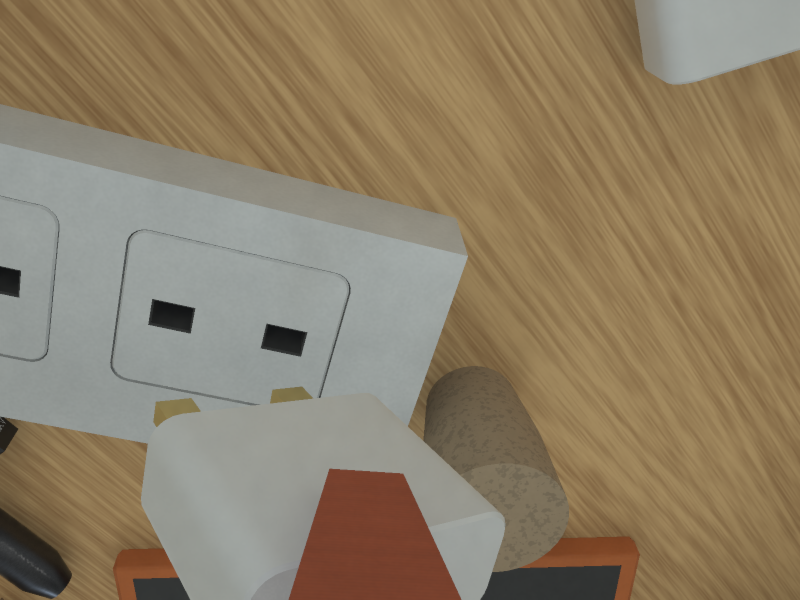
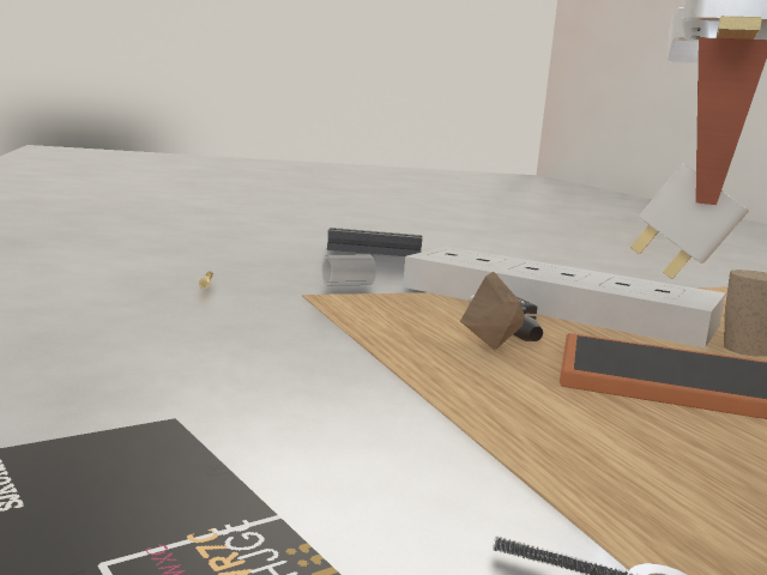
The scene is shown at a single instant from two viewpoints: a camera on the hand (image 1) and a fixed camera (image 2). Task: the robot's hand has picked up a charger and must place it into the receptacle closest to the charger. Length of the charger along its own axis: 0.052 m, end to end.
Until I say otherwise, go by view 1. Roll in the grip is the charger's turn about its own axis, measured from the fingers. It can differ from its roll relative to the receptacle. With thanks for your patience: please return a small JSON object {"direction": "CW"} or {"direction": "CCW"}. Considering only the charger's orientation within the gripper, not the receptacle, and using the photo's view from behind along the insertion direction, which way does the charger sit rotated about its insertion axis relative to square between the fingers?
{"direction": "CW"}
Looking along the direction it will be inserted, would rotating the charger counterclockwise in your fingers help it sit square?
Yes
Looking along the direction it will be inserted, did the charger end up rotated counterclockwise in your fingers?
No
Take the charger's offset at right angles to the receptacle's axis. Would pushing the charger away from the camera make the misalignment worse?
Yes
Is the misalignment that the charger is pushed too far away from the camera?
Yes
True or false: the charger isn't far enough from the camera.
False
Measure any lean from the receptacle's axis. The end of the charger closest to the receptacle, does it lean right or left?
It leans left.
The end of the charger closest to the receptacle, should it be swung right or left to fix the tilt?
It should be swung right.
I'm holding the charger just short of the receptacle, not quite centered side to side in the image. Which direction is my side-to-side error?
Rightward.
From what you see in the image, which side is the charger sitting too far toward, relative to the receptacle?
The right
